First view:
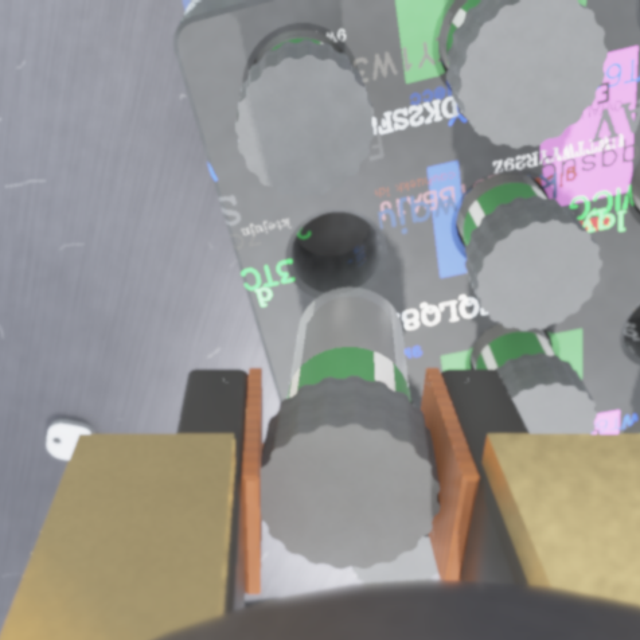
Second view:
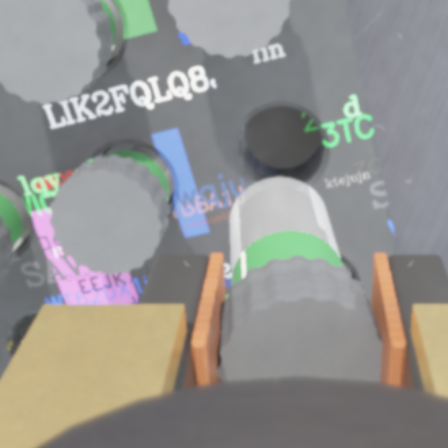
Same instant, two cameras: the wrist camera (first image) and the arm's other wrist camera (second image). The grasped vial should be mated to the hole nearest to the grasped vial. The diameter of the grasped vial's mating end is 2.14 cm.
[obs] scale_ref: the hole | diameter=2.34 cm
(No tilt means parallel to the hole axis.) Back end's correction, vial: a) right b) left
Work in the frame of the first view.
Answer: a
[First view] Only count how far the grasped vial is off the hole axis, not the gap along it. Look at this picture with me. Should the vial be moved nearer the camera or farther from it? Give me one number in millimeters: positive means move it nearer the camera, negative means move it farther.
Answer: -4.4 mm
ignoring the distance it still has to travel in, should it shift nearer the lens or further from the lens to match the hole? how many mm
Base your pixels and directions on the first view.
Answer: further from the lens, 4.4 mm
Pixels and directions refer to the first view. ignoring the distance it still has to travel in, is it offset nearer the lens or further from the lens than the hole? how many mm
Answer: nearer the lens, 4.4 mm
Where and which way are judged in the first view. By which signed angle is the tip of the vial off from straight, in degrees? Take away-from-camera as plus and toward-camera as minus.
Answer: +7°
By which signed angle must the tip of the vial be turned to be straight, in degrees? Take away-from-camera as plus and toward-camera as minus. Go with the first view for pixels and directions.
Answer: -7°
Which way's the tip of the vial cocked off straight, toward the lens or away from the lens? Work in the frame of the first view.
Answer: Away
